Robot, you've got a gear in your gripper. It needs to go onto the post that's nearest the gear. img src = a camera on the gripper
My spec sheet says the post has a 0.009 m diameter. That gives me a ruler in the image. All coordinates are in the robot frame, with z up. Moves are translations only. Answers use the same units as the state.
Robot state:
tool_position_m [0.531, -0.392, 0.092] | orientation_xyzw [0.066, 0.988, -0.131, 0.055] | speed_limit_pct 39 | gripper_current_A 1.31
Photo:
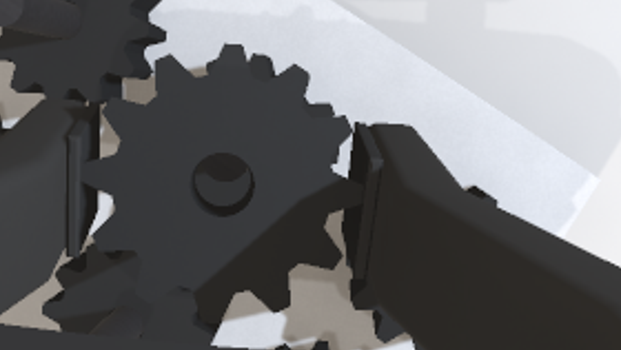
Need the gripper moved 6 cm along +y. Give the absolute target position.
[0.531, -0.332, 0.092]
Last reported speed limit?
39%
